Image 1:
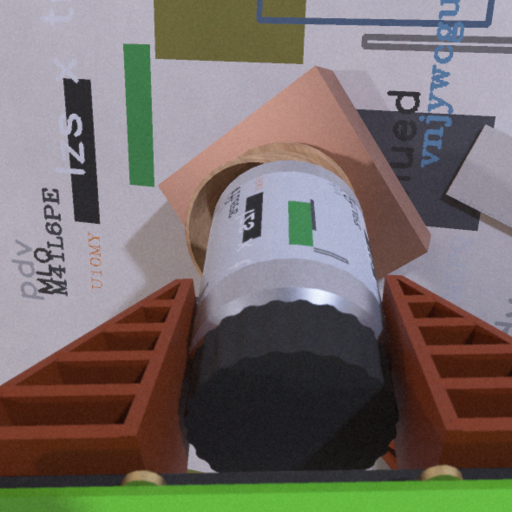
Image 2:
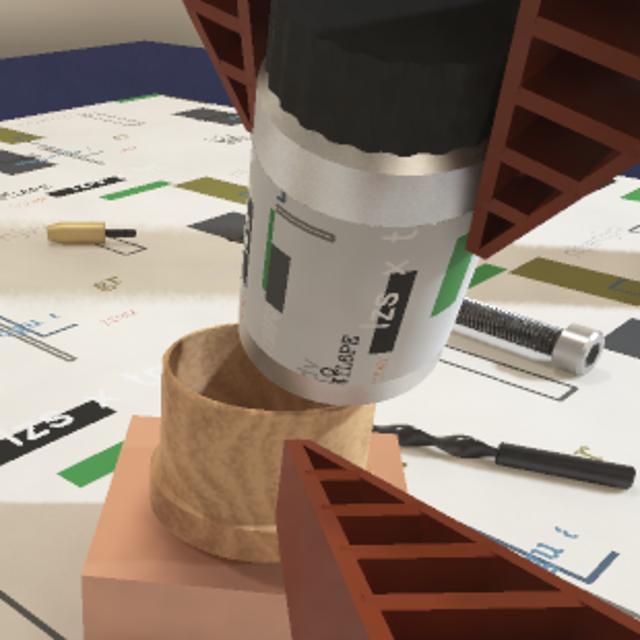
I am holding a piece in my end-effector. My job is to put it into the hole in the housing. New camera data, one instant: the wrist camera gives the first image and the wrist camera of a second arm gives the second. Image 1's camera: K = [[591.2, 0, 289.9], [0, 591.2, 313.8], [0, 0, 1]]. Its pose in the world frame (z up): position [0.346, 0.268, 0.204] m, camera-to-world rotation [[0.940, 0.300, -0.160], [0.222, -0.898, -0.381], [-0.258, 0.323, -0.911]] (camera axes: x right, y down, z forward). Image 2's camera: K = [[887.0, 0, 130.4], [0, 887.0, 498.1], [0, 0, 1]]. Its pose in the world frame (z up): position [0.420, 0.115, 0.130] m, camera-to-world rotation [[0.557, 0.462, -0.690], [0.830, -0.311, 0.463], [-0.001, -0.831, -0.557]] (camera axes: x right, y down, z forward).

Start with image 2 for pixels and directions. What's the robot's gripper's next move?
Swing the piece's rear end 2° to the left and 25° away from the viewer, pivoting on its leading end. Shift the piece 11.9 mm to the left and 1.4 mm away from the viewer. Then slide it straight in.
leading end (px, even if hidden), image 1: (288, 226)
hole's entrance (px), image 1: (256, 237)
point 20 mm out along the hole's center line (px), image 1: (230, 254)
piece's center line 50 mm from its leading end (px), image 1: (290, 371)
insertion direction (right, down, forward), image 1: [0.26, -0.32, 0.91]
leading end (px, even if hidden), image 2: (338, 331)
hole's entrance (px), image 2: (270, 363)
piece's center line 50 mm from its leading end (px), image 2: (395, 79)
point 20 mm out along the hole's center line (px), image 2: (279, 260)
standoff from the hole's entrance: 8.1 mm
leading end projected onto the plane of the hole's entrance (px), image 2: (333, 371)
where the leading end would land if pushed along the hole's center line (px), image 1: (296, 221)
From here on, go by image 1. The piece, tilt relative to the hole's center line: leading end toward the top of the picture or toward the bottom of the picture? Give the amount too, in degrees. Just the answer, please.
up, 20°
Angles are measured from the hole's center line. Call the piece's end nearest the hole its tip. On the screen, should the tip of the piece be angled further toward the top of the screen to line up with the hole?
No
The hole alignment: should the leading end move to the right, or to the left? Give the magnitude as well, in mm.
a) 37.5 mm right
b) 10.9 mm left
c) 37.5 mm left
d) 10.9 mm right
b
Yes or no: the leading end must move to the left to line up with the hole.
yes
